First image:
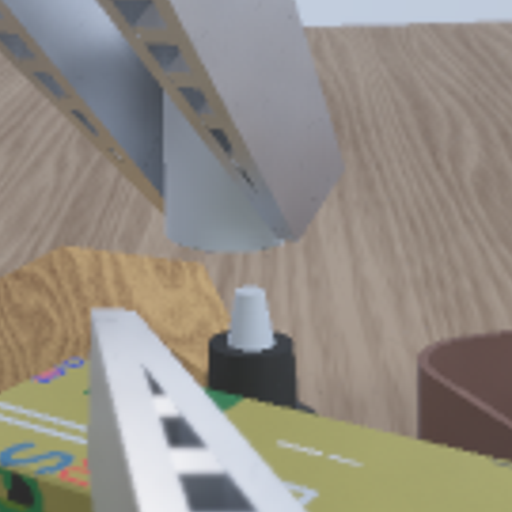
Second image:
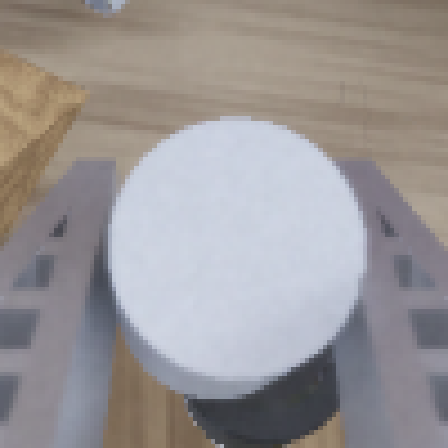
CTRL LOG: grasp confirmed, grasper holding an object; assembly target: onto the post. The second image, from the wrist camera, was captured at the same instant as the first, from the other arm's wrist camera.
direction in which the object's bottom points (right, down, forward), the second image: [-0.06, 0.36, 0.93]
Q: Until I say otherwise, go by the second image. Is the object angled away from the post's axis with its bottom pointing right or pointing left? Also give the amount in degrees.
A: 3° left
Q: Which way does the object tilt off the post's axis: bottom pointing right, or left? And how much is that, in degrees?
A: 3° left
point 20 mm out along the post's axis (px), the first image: (246, 173)
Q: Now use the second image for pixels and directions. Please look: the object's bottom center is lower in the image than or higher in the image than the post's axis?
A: higher
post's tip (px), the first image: (249, 290)
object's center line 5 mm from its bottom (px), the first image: (226, 205)
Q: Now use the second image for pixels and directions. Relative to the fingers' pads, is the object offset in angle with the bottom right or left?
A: left
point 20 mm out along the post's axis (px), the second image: (287, 304)
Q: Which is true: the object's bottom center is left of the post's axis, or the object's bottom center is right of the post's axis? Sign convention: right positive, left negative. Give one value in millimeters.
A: -6.9
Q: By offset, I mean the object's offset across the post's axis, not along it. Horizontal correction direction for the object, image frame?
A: right
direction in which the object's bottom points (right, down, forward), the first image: [0.04, 0.98, 0.20]
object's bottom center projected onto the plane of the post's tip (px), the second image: (214, 304)
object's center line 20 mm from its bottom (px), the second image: (227, 268)
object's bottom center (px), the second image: (215, 295)
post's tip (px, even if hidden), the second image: (277, 327)
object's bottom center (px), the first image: (226, 234)
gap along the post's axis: 8.0 mm
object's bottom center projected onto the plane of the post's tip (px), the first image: (227, 279)
